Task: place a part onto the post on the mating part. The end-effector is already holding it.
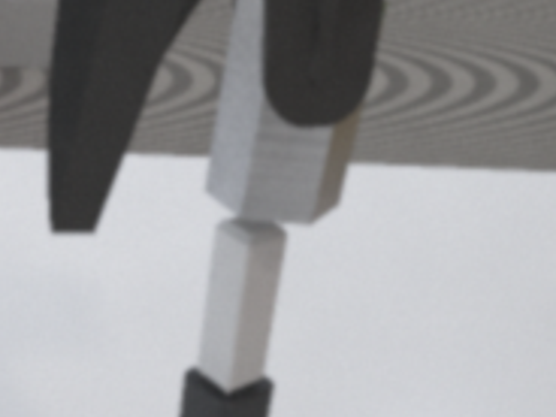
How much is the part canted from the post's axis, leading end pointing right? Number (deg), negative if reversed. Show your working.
Leading end at (270, 199)
10 mm back along its center line: (279, 158)
If it were straight, that would be at (277, 159)
The difference has a component of 2.0 px right
At about 4.49 px/mm, that's 2.0 / 4.49 = 0.4 mm
Its upper end leans asin(0.4 / 10) = 2° that way, so its leading end points left
Final answer: -2
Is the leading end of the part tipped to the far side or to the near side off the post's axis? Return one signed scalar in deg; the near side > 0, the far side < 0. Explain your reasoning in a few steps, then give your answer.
Leading end at (270, 199)
10 mm back along its center line: (279, 158)
If it were straight, that would be at (277, 159)
The difference has a component of 1.2 px to the far side
At about 1.8 px/mm, that's 1.2 / 1.8 = 0.7 mm
Its upper end leans asin(0.7 / 10) = 4° that way, so its leading end points to the near side
Final answer: 4
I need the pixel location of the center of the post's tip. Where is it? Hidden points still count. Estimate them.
(252, 222)
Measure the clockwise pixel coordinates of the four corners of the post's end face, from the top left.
(220, 219), (254, 208), (284, 225), (250, 236)
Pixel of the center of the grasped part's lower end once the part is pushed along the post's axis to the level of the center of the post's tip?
(266, 224)
